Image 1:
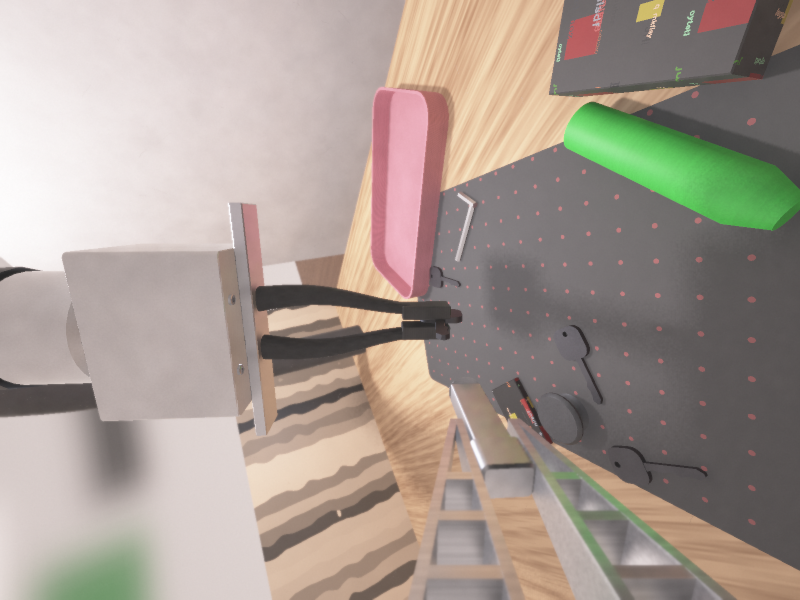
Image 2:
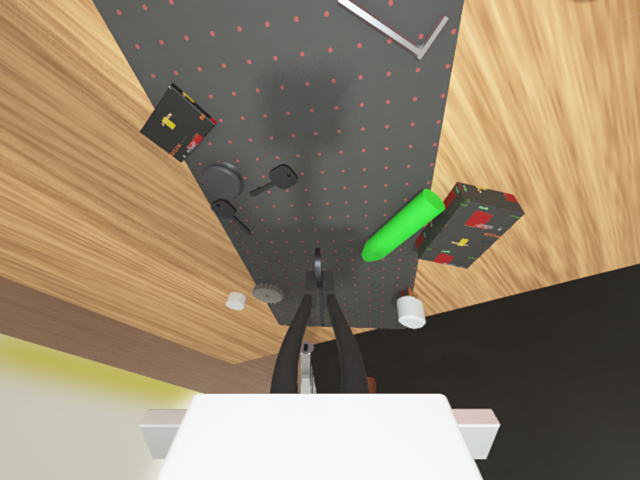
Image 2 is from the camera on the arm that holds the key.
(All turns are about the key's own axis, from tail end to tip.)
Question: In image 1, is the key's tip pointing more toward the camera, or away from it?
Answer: Toward
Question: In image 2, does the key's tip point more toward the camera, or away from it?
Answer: Away
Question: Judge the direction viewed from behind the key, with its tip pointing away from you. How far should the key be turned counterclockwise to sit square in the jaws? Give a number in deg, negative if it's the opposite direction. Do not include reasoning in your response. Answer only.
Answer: 0
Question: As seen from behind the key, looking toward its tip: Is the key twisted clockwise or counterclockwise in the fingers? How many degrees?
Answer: 0 degrees
